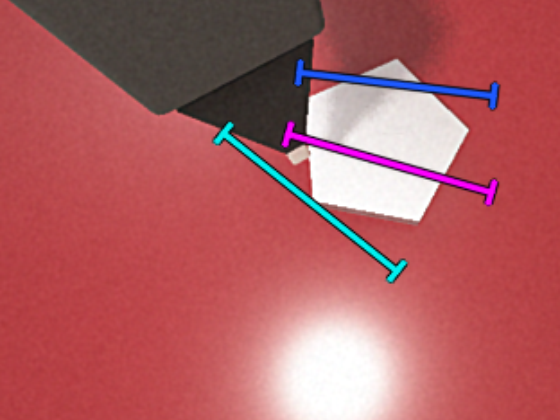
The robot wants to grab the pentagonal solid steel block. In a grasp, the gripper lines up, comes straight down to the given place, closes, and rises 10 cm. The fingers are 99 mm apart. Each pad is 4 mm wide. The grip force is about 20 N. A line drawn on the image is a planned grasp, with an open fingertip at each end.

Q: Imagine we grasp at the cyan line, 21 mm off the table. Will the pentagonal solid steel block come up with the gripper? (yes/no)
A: no
